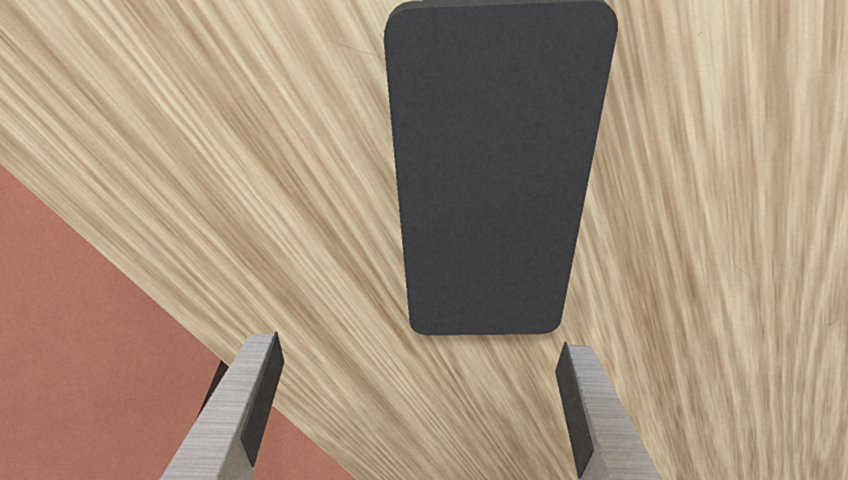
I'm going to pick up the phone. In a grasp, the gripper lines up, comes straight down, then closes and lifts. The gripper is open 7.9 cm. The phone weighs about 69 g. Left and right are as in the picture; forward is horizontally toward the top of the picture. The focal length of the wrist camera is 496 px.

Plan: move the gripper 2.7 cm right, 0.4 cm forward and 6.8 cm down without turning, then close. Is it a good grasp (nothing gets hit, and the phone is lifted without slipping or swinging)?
Yes.

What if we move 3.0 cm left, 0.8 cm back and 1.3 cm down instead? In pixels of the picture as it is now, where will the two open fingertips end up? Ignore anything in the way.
[201, 328] and [452, 336]

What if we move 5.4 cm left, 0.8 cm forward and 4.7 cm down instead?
[156, 223] and [382, 230]
